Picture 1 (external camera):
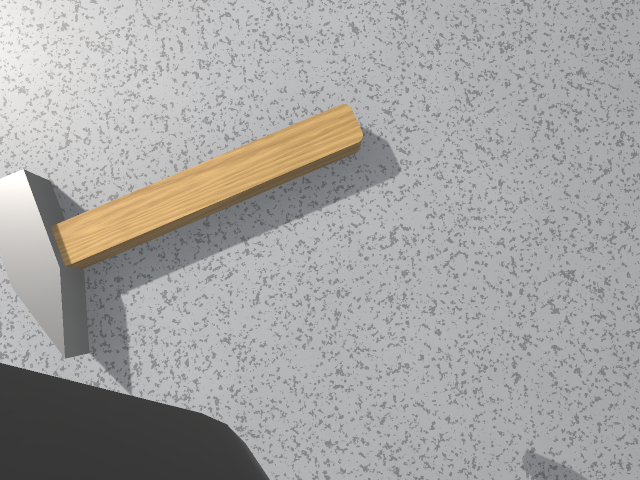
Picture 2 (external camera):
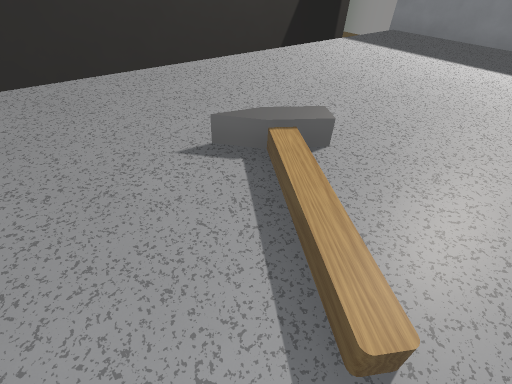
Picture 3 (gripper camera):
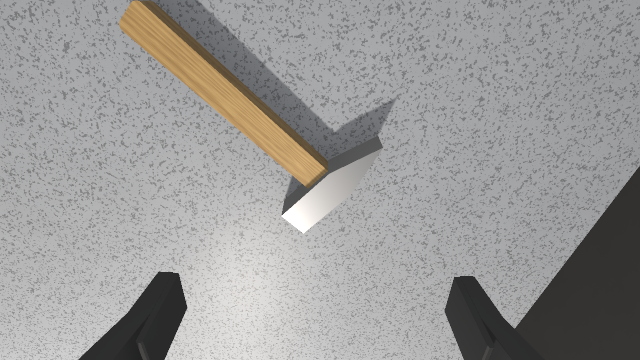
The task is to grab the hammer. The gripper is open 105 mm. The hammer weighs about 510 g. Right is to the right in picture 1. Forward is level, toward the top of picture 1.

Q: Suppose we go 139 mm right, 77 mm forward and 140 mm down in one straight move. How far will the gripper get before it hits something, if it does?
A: All the way
